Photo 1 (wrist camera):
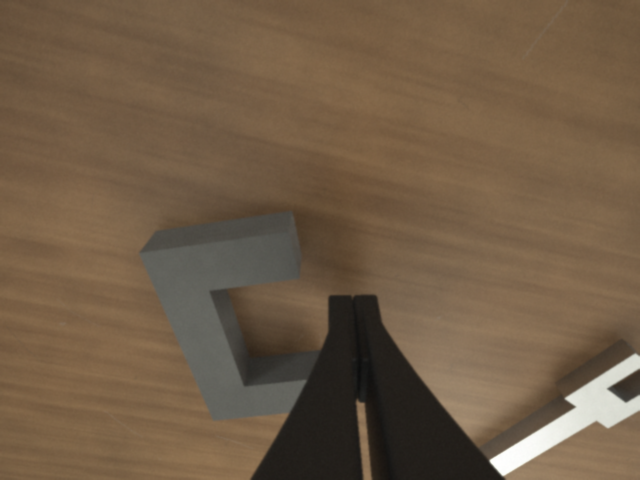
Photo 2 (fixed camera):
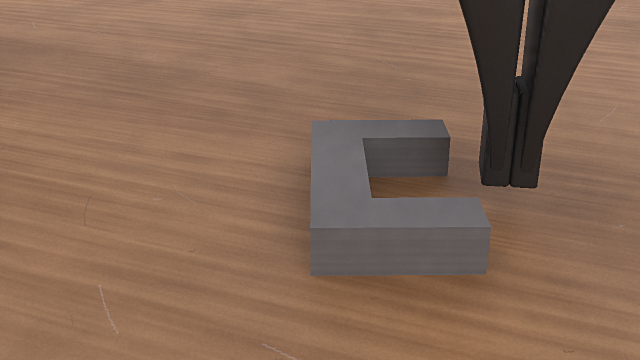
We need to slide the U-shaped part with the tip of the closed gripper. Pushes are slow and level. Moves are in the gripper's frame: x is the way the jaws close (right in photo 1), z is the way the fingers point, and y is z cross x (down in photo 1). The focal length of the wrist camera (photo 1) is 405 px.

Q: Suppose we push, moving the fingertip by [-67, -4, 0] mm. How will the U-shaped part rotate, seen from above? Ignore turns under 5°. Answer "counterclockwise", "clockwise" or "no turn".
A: counterclockwise
